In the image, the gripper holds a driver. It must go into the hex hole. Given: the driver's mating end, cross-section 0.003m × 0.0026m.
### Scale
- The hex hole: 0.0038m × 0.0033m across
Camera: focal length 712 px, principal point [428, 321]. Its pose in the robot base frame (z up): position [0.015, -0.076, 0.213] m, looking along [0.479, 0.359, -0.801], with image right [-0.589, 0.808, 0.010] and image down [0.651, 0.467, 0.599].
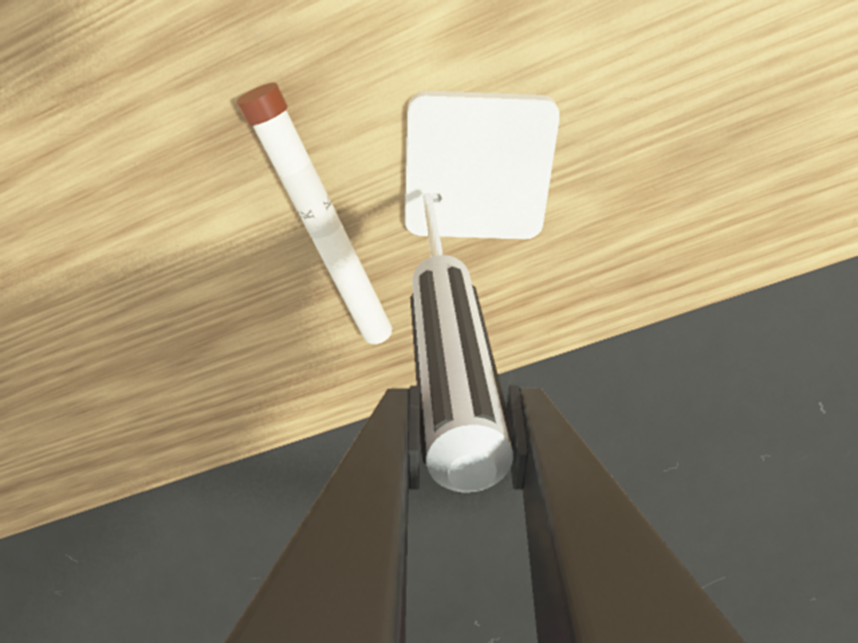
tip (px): [427, 196]
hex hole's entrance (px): [436, 198]
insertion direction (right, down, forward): [-0.01, -0.60, 0.80]
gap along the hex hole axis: 6.9 mm
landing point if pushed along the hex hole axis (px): [427, 186]

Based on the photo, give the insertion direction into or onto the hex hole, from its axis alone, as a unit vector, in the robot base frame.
[0.00, 0.00, -1.00]

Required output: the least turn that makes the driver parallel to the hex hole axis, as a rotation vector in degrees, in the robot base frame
[-2, 7, 0]

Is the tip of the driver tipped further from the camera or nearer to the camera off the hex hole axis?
further

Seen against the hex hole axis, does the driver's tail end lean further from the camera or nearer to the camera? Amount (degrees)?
nearer, 7°

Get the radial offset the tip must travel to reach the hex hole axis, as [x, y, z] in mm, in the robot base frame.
[1.7, 4.9, 0.0]

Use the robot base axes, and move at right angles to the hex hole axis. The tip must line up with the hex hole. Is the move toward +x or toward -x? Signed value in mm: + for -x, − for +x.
-1.7

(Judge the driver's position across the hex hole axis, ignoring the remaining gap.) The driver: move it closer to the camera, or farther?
Farther

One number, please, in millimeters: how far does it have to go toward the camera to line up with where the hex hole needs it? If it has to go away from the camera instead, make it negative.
-4.3 mm

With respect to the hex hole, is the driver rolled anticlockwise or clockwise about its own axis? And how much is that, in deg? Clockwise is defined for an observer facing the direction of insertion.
Can't tell exactly from this view: probably between 2° clockwise and 34° anticlockwise. I'd look again from closer, or from another side.
